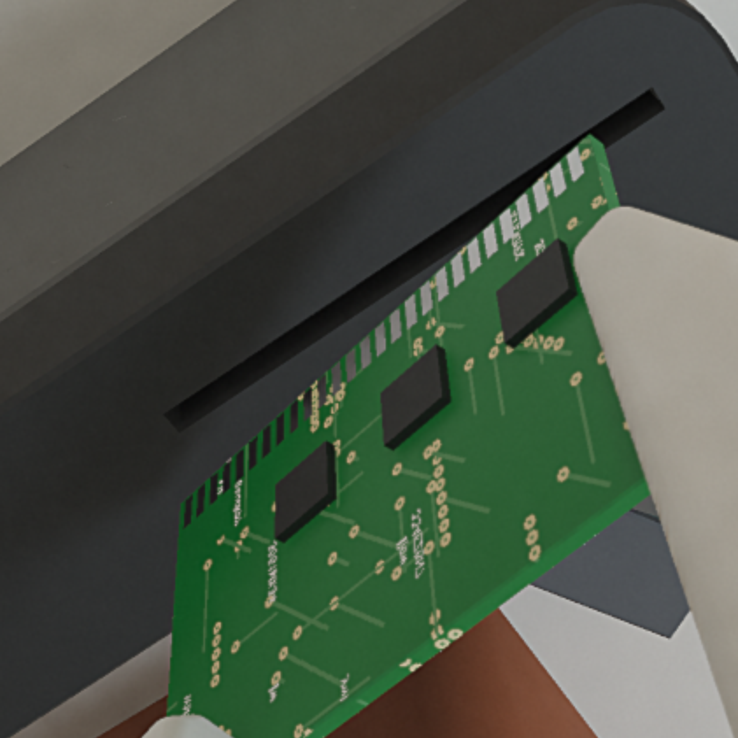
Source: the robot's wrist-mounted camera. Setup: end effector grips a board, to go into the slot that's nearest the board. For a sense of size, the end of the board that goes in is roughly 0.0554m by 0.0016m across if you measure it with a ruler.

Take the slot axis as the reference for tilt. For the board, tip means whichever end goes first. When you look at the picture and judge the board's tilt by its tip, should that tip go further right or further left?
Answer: The tip should go further left.
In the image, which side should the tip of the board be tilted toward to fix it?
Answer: Left
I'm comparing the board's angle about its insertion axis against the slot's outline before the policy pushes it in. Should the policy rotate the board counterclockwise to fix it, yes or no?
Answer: No.
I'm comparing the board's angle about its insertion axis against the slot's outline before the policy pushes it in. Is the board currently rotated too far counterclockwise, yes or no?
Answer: Yes.
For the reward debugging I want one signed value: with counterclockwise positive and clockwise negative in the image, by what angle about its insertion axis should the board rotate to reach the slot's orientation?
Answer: -16°
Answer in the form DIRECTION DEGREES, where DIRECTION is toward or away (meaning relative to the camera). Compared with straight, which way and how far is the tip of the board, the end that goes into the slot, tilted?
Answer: toward 14
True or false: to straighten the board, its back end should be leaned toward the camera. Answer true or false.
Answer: true
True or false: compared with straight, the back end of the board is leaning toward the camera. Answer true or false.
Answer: false
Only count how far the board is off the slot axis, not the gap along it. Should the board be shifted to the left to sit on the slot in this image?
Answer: No
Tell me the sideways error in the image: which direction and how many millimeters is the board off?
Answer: Left, 4.9 mm
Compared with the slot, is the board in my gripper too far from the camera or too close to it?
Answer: It's too far from the camera.
